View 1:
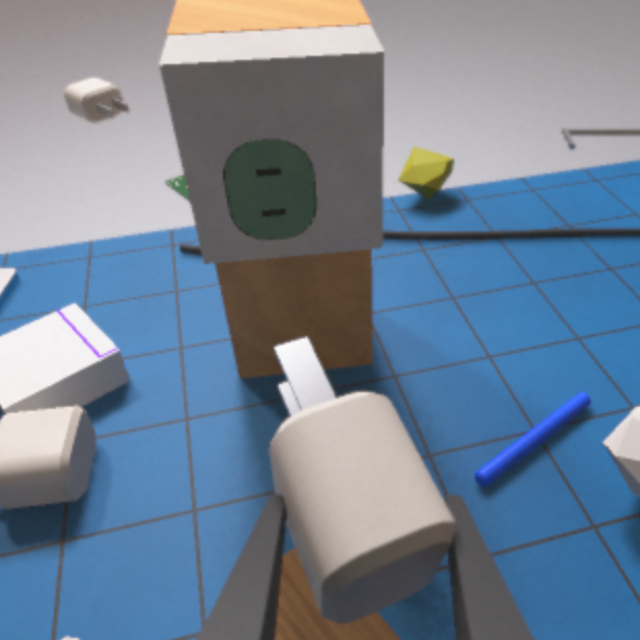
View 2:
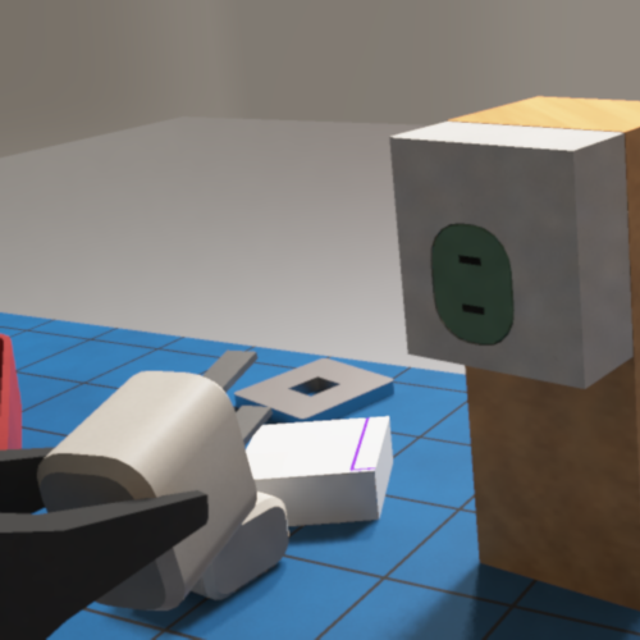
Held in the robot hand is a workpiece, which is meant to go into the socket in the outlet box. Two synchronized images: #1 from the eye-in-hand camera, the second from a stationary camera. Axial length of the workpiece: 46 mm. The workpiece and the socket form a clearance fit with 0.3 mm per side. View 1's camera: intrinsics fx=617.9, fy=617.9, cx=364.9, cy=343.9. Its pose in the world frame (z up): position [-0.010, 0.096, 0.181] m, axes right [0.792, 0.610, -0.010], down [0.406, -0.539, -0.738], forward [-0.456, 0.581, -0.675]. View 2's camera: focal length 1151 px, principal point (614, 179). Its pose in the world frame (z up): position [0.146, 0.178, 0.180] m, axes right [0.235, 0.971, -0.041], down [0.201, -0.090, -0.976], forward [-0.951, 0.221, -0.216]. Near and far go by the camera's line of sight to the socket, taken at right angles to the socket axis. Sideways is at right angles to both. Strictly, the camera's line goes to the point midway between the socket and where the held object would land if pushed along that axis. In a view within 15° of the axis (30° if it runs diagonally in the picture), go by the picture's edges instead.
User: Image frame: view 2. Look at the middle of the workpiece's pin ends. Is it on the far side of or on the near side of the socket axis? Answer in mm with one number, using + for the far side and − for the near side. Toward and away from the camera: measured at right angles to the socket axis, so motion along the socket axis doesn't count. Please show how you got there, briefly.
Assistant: View 2: leading end at (251, 381), socket at (471, 285)
View 1: leading end at (291, 362), socket at (271, 193)
Let g be the gap along the axis, d the offset away from view 2's camera, and s the offset downward in view 2
s ≈ -1.1 mm
In view 2 it looks 46.1 mm out along the axis: 0.67 g + 0.75 d = 46.1
In view 1 it looks 1.7 mm across the axis (right is positive): -0.87 d + 0.49 s = 1.7
Solving: g = 71.7 mm, d = -2.6 mm
Final answer: -2.6

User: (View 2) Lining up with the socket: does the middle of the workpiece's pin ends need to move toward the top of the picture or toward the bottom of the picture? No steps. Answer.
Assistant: Down

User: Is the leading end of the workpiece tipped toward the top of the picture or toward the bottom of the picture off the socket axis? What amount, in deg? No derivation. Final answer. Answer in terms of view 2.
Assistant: Up, 17°

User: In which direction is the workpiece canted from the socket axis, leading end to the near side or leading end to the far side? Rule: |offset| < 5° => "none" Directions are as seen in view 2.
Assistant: Far side
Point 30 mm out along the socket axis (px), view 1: (275, 252)
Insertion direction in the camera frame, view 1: [-0.14, -0.67, 0.73]
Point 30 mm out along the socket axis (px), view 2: (390, 322)
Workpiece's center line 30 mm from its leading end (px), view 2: (160, 480)
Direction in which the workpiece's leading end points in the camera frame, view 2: [0.24, -0.41, 0.88]
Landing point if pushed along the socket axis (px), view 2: (476, 277)
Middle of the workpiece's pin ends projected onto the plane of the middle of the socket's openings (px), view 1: (276, 185)

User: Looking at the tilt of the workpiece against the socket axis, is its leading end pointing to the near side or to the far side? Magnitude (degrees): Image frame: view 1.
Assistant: Near side, 11°
